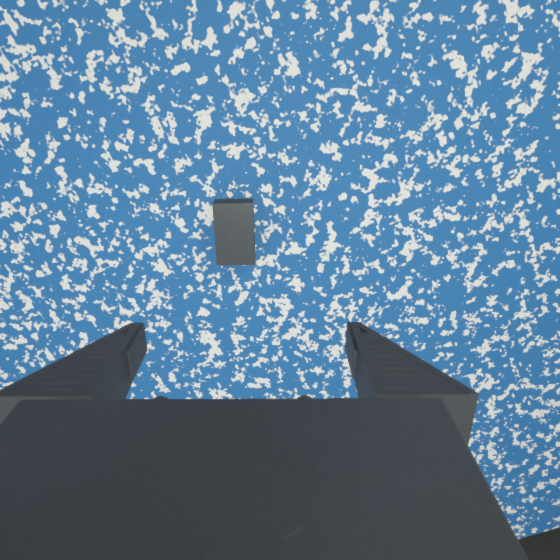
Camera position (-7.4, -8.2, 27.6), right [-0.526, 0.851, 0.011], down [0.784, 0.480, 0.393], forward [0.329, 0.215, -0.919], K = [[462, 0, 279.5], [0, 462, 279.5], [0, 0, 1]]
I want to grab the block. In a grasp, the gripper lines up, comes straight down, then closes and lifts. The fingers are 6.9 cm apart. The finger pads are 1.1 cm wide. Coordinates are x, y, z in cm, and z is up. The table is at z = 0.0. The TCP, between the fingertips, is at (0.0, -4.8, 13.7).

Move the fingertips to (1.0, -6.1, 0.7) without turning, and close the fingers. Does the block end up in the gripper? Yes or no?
Yes

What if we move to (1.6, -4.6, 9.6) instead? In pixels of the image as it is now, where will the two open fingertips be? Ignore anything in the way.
(158, 318) and (315, 318)

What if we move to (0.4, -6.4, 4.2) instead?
(160, 237) and (291, 237)
